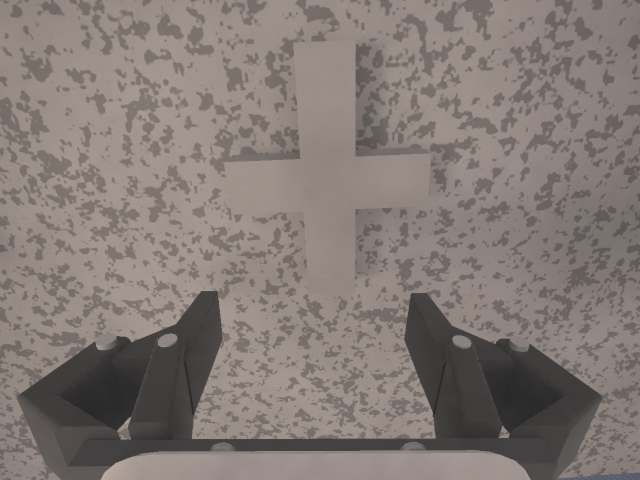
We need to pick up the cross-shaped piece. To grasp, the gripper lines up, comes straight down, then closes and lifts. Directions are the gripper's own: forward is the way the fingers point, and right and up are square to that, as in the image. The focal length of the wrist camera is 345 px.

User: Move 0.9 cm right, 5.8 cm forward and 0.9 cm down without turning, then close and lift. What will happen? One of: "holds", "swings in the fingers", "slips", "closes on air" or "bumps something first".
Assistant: closes on air

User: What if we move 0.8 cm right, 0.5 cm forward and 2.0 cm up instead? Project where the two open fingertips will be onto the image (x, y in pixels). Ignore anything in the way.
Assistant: (241, 258) and (433, 260)

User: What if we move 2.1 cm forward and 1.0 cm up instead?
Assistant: (231, 261) and (396, 263)
